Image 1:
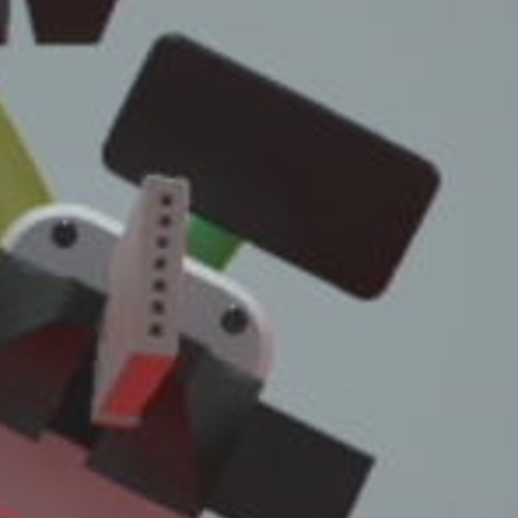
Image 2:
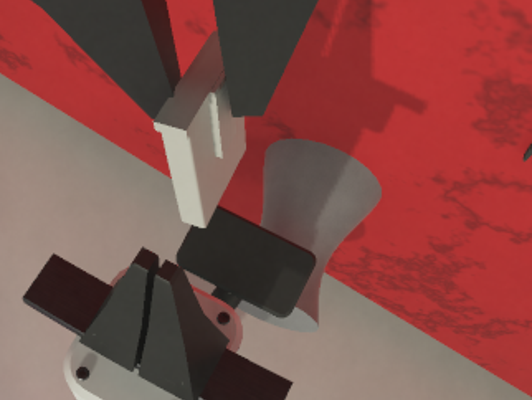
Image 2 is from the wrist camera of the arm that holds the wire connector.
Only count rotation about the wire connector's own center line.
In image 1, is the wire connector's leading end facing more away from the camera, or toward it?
Toward
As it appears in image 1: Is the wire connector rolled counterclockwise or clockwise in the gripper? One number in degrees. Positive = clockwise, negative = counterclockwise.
-20.7
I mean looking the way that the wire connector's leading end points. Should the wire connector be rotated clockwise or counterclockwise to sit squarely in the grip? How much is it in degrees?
Counterclockwise, 20.7°
